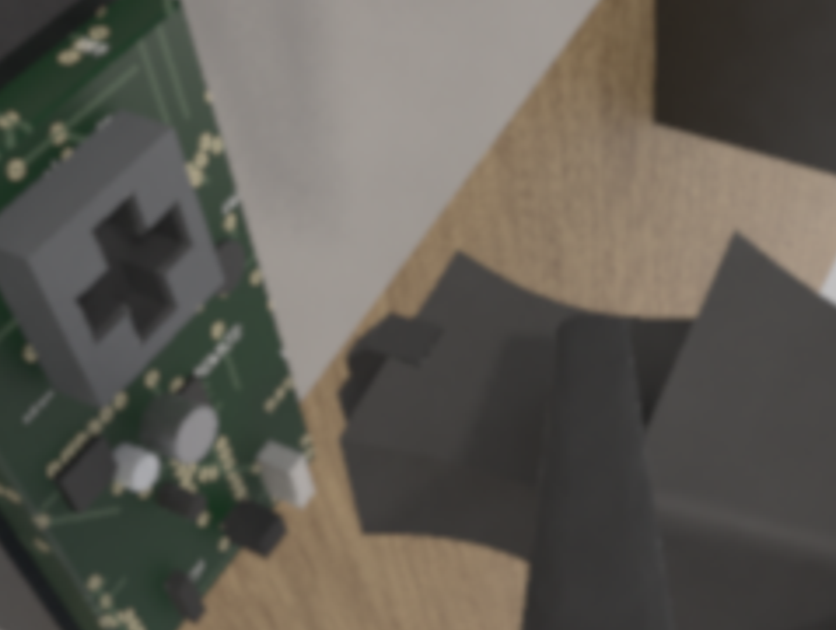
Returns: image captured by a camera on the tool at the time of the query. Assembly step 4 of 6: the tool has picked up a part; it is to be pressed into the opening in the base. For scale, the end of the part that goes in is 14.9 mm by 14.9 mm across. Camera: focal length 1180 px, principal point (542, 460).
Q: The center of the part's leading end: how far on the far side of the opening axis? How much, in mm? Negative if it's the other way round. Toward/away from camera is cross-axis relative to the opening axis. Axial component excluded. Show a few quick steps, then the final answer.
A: Tip at (355, 373), opening at (137, 271)
Gap along the axis ≈ 28.2 mm
Pushed straight in, it lands at (124, 285)
Its miss has a component of 7.2 px closer to the camera
Scale that way ≈ 6.36 px/mm
Offset = 7.2 / 6.36 = 1.1 mm
So: -1.1

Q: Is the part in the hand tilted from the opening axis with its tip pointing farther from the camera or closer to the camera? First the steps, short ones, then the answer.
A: Tip at (355, 373)
30 mm back along its center line: (652, 462)
If it were straight, that would be at (641, 483)
The difference has a component of 4.6 px farther from the camera
At about 2.39 px/mm, that's 4.6 / 2.39 = 1.9 mm
Its rear end leans asin(1.9 / 30) = 4° that way, so its tip points closer to the camera
So: closer

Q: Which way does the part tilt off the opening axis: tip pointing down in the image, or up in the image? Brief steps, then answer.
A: Tip at (355, 373)
30 mm back along its center line: (652, 462)
If it were straight, that would be at (641, 483)
The difference has a component of 24.2 px up in the image
At about 11.19 px/mm, that's 24.2 / 11.19 = 2.2 mm
Its rear end leans asin(2.2 / 30) = 4° that way, so its tip points down in the image
So: down

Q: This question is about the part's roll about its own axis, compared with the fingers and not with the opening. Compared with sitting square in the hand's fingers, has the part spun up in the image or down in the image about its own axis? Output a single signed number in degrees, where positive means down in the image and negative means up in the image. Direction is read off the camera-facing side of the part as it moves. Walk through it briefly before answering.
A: Across its tip, its midline runs from (338, 401) to (372, 347)
Square in the fingers, that would run from (338, 400) to (372, 347)
So it's rolled about 0°
So: 0
